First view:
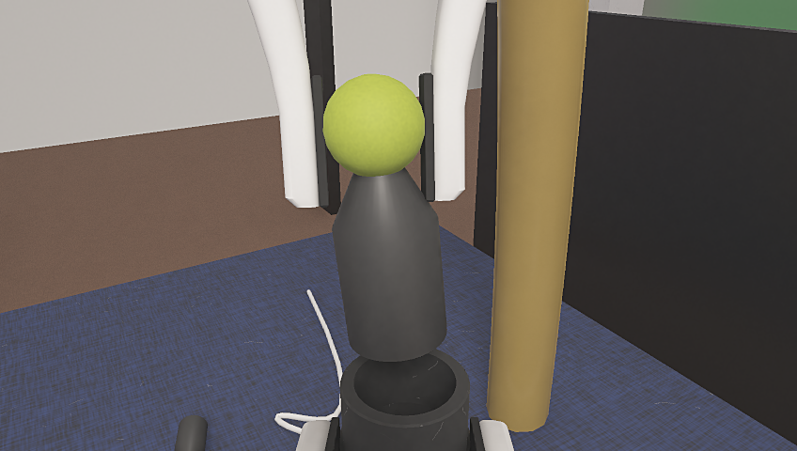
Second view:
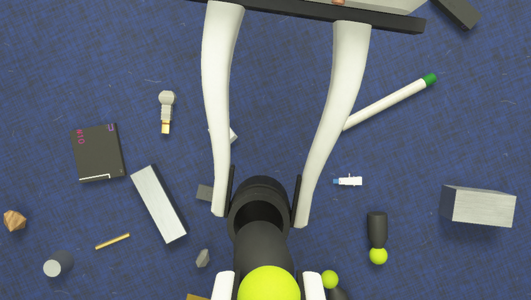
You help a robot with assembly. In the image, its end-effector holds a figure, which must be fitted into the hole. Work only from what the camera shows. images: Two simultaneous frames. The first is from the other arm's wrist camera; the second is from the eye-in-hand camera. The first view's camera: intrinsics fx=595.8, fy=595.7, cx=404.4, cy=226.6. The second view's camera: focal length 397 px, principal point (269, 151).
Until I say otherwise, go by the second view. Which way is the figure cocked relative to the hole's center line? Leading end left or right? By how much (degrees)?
5.3° left
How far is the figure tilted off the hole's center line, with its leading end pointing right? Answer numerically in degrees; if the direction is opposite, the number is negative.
-5.3
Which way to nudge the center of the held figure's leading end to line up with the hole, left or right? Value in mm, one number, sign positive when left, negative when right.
1
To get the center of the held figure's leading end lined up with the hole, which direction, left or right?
left
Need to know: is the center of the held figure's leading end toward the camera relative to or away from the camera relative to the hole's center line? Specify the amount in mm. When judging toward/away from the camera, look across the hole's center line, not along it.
7 mm away
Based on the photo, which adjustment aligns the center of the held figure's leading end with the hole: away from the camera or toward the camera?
toward
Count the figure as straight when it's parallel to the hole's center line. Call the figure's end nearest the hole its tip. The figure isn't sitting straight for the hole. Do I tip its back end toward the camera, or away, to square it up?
Toward
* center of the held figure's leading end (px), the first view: (397, 334)
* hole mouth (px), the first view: (404, 380)
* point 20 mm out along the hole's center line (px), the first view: (404, 299)
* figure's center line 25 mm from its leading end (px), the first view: (385, 229)
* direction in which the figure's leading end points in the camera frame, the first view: [0.09, 0.92, 0.38]
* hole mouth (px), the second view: (258, 224)
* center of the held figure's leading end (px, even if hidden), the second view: (259, 245)
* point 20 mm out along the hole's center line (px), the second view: (257, 238)
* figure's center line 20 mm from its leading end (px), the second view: (262, 264)
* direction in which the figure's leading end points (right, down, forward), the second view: [-0.09, -0.12, 0.99]
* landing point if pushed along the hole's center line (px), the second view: (259, 240)
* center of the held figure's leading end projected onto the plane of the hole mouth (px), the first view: (398, 361)
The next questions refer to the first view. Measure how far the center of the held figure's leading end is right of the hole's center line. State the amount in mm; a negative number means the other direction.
-1
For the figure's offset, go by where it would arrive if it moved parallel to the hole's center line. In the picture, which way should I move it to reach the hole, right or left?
right
